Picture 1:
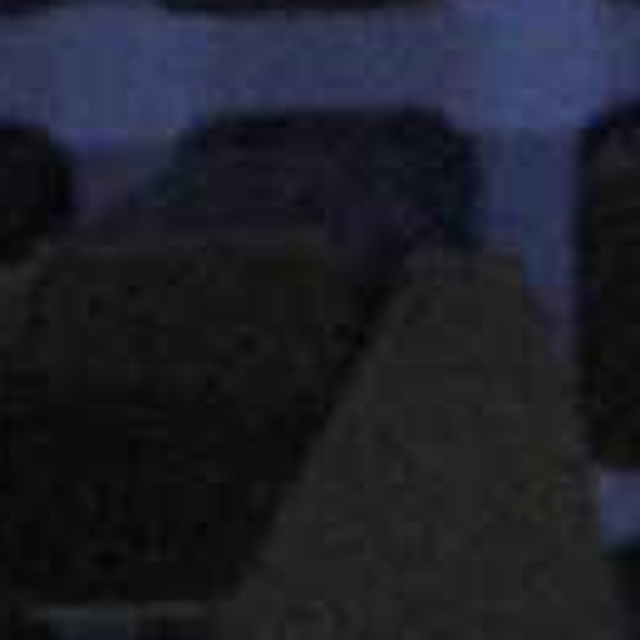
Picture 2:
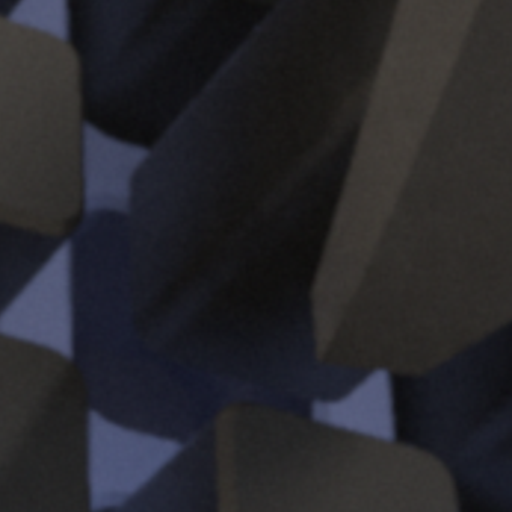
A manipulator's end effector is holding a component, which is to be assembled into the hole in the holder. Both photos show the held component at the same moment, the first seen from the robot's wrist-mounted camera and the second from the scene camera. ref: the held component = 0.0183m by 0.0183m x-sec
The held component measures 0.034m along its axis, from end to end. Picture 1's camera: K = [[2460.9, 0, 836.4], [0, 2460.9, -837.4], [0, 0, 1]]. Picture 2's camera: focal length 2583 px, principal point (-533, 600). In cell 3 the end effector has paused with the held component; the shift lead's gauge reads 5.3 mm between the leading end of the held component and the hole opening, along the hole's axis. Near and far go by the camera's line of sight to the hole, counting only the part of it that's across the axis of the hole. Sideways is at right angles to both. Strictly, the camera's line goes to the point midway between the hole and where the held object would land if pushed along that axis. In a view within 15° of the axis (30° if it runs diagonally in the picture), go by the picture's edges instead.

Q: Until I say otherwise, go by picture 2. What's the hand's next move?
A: It's lined up and straight, so push it straight in.
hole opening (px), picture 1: (322, 275)
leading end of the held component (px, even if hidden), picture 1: (299, 291)
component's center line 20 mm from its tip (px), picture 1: (233, 361)
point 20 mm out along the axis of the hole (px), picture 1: (262, 341)
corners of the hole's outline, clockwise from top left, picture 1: (174, 119), (476, 108), (474, 436), (164, 448)
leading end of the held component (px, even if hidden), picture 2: (234, 287)
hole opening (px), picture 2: (197, 331)
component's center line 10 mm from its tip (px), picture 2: (310, 210)
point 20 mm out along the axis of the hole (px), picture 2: (350, 178)
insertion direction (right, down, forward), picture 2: [-0.29, 0.45, 0.85]
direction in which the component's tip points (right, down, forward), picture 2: [-0.29, 0.45, 0.85]
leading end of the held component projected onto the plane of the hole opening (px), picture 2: (197, 324)
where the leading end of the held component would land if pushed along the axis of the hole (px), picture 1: (314, 276)
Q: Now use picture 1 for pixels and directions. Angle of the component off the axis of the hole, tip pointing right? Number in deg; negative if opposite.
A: 0
